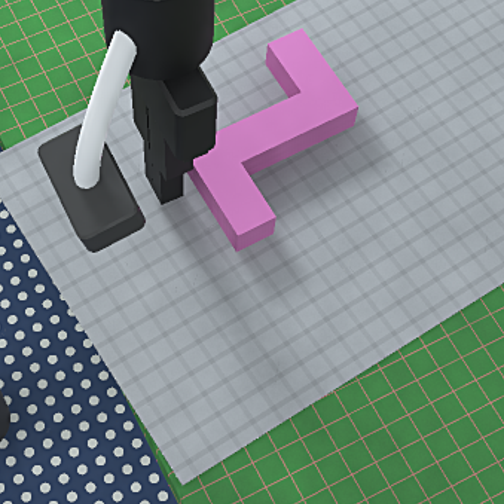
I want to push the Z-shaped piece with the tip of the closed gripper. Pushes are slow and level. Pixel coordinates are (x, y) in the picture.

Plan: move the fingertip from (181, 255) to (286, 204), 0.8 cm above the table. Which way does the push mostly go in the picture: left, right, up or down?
right

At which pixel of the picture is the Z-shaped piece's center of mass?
(270, 136)

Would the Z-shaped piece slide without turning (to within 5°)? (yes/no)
no
